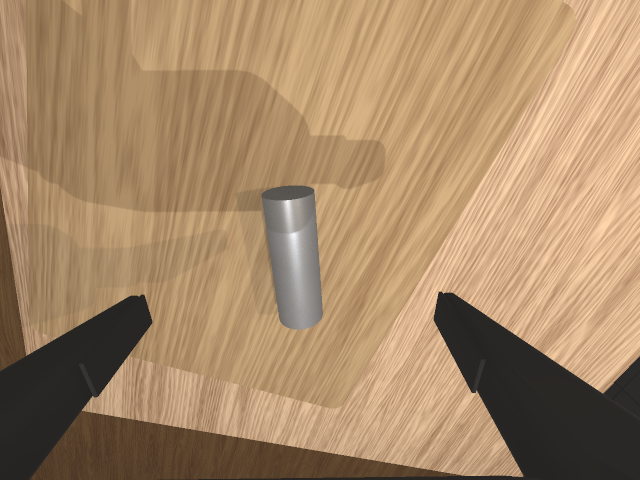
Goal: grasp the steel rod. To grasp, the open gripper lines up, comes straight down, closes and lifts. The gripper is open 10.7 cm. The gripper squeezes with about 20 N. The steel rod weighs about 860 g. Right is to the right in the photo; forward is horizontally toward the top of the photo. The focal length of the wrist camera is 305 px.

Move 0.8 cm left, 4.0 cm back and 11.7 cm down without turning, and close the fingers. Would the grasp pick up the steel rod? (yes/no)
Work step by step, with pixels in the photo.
Open fingertips: (226, 257) and (364, 255)
Their height above the table: 1.4 cm
Way in: clear.
The fingers overlap it by 2.3 cm from their tips.
Width at the pads: 3.6 cm
Once gripped, the pads press on it head-on.
Weight: about 860 g
Center of mass: (295, 259), 0.0 cm horizontally from the middle of where it's gripped
The pads can hold that.
Answer: yes

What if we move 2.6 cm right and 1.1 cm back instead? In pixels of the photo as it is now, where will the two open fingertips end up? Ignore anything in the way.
(223, 332) and (497, 329)

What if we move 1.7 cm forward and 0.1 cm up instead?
(136, 271) and (444, 268)
